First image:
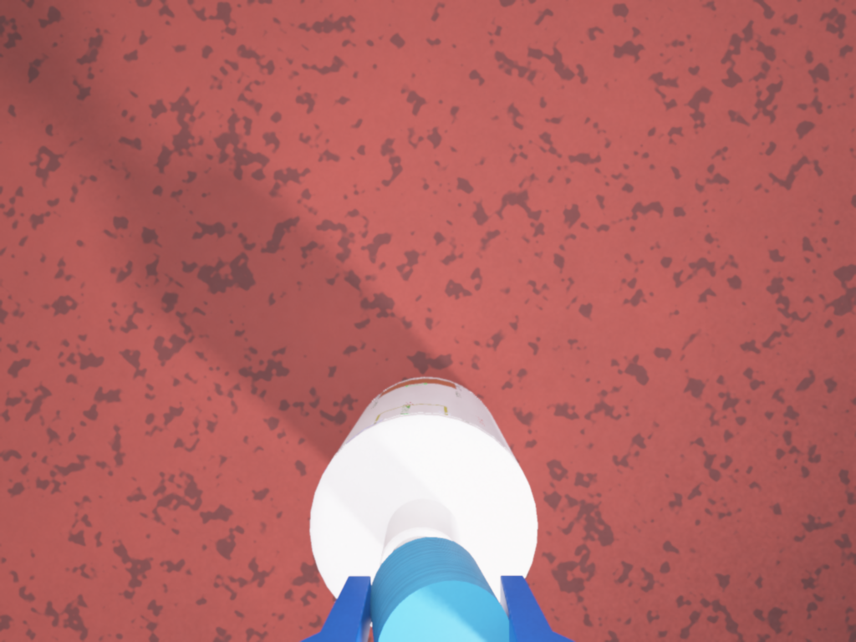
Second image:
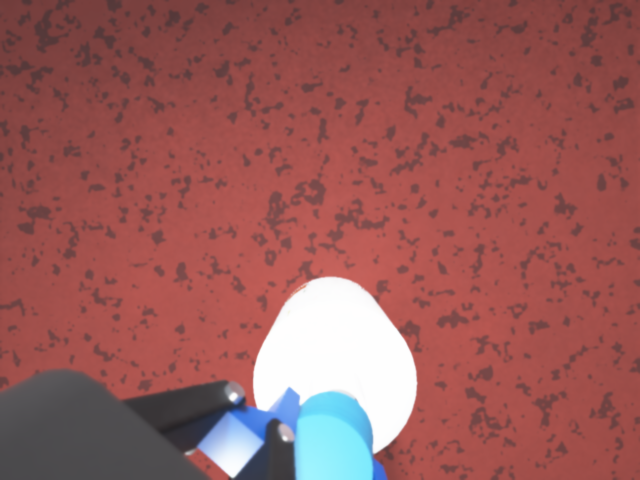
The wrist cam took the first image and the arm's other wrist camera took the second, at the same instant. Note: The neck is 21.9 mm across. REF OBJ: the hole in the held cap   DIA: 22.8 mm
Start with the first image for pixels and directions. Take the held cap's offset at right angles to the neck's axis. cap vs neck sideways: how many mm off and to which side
2 mm, right
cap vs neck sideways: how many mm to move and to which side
2 mm, left
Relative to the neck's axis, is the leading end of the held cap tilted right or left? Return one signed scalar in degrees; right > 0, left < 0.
-11.2
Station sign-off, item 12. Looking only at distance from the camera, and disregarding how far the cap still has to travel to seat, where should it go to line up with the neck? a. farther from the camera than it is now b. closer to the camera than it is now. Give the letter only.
a
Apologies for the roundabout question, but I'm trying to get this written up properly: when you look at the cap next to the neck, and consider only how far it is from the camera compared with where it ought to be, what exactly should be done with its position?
Move it farther from the camera
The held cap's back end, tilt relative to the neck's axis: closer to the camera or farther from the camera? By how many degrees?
1.6° closer
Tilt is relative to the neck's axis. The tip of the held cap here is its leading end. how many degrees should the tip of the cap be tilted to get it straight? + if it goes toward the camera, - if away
+1.6°
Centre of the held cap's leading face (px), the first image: (427, 593)
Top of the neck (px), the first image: (421, 570)
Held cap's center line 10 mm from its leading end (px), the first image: (435, 620)
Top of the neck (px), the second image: (337, 412)
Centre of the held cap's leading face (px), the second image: (332, 433)
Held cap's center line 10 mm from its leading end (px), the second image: (327, 448)
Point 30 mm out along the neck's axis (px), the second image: (341, 470)
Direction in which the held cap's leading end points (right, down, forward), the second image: [0.17, 0.09, 0.98]
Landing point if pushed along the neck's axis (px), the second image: (331, 412)
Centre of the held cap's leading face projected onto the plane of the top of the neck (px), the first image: (427, 564)
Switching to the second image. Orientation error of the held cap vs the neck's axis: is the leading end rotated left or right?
Right
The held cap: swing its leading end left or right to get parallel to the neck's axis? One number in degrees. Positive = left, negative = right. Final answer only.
+8.7
